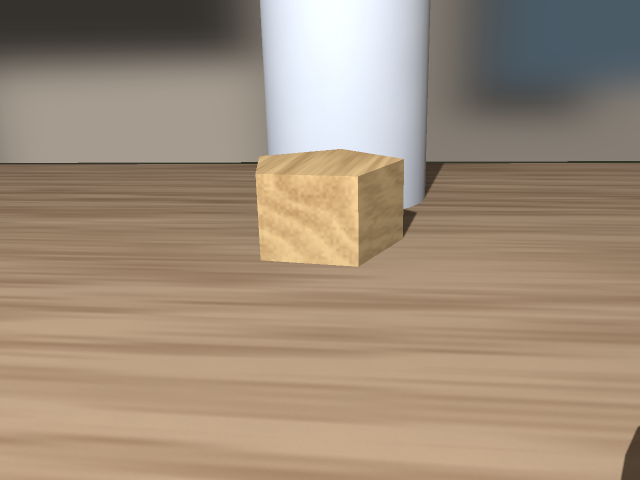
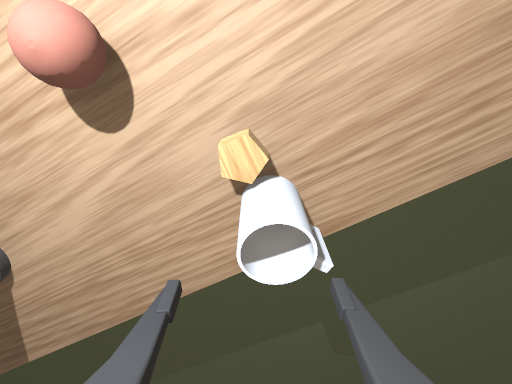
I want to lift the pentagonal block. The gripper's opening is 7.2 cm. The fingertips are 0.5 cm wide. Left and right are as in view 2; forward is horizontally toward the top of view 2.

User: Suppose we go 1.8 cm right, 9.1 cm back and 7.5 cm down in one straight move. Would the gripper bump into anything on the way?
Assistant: No
